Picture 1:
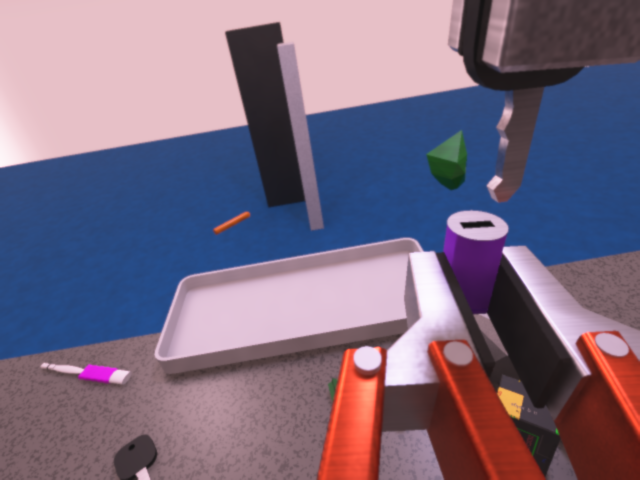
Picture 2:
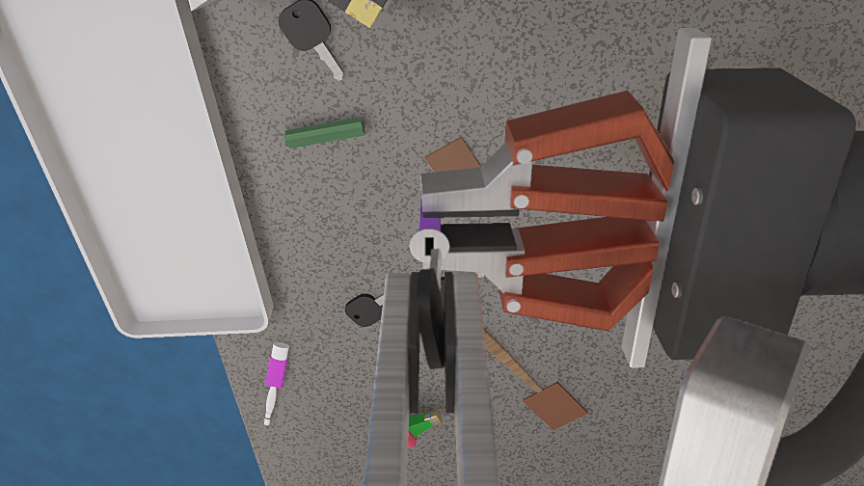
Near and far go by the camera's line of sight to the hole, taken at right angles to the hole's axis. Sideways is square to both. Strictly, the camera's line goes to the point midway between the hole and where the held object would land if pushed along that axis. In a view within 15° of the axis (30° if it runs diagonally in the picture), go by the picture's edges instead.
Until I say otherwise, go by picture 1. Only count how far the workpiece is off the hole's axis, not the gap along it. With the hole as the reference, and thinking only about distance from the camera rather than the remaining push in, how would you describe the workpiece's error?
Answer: Closer to the camera than the target
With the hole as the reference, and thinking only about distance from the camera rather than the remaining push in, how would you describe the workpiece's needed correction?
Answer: Further from the camera
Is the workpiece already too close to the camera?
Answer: Yes
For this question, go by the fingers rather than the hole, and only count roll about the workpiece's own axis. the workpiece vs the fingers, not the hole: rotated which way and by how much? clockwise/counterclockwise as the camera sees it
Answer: counterclockwise, 10.2°
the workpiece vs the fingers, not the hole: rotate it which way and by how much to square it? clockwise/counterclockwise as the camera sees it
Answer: clockwise, 10.2°
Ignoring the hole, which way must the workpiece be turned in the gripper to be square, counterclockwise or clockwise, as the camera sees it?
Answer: It must be turned clockwise in the gripper.
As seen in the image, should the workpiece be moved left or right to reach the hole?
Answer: Left
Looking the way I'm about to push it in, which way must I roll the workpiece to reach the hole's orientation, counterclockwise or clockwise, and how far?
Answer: Clockwise, 10.2°.
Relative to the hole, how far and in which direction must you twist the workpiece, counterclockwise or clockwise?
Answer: Twist it 10.2° clockwise.
